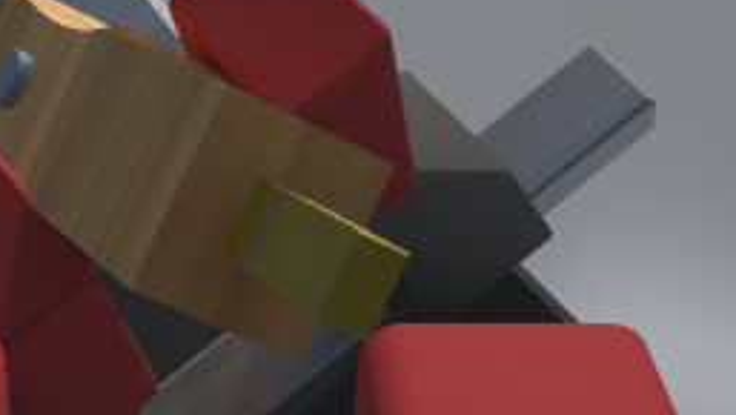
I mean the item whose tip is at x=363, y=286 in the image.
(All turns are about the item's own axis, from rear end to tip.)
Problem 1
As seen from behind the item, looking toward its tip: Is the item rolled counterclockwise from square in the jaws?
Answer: No
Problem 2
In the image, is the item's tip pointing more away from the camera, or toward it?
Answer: Toward
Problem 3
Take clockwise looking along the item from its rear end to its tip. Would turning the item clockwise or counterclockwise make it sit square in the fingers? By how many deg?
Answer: 28° counterclockwise
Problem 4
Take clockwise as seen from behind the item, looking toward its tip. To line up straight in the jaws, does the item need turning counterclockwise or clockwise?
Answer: Counterclockwise
